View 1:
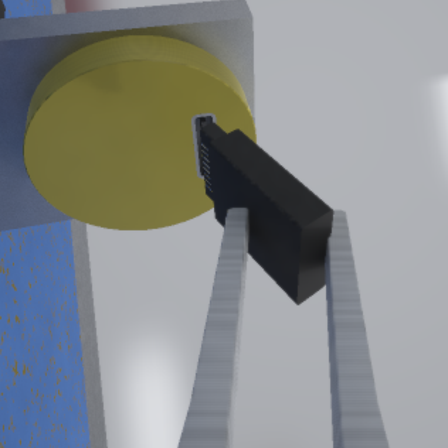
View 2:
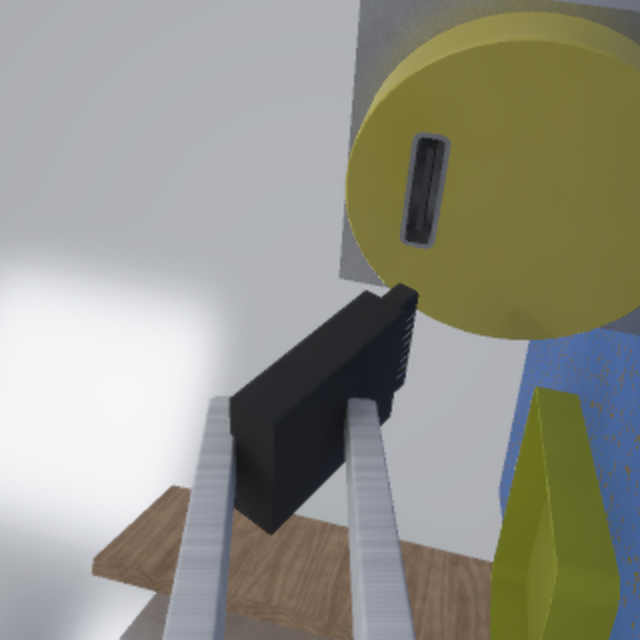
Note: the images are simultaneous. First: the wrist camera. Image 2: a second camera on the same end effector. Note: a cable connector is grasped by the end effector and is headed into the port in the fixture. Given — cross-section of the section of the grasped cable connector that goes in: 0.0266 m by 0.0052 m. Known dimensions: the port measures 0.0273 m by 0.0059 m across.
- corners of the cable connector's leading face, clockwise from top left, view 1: [198, 128], [214, 120], [219, 187], [205, 195]
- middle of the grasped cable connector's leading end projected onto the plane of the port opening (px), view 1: [197, 105]
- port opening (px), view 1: [206, 147]
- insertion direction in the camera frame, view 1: [-0.27, -0.61, 0.74]
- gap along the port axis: 27 mm
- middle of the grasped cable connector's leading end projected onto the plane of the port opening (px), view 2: [420, 260]
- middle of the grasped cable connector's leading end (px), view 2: [401, 335]
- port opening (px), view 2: [424, 193]
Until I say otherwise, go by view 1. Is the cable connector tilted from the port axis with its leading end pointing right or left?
left
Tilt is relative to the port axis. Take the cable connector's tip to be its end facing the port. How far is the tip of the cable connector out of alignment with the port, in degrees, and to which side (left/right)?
25 degrees, left
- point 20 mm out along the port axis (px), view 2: [410, 244]
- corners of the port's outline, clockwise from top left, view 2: [418, 136], [446, 140], [429, 245], [404, 240]
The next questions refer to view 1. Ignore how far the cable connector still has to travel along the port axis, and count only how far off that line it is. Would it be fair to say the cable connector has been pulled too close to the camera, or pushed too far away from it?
pulled
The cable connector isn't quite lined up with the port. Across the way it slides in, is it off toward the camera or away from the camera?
toward
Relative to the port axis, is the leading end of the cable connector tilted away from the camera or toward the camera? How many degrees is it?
toward, 3°
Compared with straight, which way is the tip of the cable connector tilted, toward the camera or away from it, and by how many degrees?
Toward the camera, 3°
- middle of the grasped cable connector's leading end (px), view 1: [209, 159]
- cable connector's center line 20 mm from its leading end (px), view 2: [343, 387]
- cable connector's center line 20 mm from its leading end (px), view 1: [250, 198]
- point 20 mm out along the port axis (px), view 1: [214, 186]
